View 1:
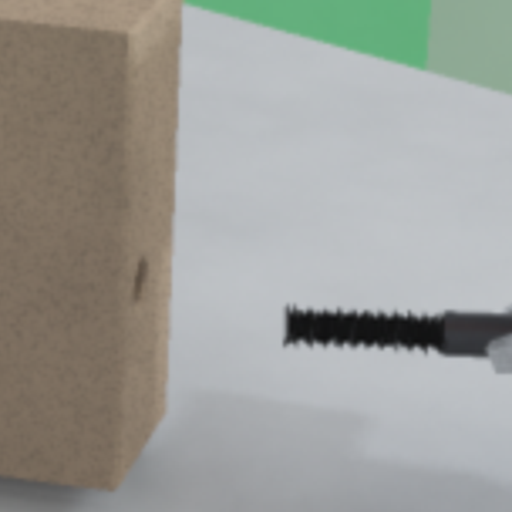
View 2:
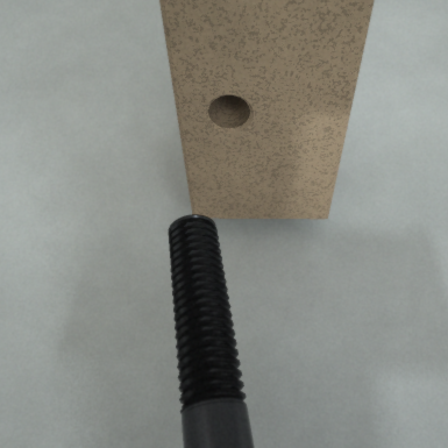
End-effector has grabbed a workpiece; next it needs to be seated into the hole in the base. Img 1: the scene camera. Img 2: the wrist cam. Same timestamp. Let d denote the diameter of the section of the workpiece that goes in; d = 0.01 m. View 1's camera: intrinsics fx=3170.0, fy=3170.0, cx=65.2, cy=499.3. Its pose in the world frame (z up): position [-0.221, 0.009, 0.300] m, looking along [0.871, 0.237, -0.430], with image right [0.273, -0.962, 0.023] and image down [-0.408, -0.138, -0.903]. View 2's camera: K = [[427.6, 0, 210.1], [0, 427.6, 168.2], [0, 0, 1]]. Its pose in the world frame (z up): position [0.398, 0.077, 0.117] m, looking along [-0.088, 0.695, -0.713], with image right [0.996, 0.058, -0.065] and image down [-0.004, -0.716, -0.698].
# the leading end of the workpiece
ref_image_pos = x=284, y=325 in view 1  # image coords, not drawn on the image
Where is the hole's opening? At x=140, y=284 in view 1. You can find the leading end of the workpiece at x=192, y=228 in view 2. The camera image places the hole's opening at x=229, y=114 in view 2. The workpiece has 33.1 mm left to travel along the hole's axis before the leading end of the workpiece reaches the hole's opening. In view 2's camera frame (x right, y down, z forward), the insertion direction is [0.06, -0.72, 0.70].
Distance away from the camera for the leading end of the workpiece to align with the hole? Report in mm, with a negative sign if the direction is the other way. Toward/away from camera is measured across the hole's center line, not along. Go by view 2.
-3.4
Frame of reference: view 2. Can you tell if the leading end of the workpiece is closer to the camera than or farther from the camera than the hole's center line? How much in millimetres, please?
farther, 3.4 mm
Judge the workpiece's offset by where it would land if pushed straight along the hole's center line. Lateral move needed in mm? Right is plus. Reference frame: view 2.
6.2 mm
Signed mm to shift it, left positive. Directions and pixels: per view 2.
-6.2 mm
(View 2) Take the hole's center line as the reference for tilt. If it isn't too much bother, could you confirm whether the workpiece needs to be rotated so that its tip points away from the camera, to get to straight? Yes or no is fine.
No
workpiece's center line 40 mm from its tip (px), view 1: x=475, y=334
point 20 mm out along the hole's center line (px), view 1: x=231, y=295
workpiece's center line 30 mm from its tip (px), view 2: x=211, y=386
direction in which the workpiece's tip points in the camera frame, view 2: [-0.13, -0.70, 0.71]
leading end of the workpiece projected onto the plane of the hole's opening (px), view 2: x=203, y=123
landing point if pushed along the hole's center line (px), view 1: x=132, y=306
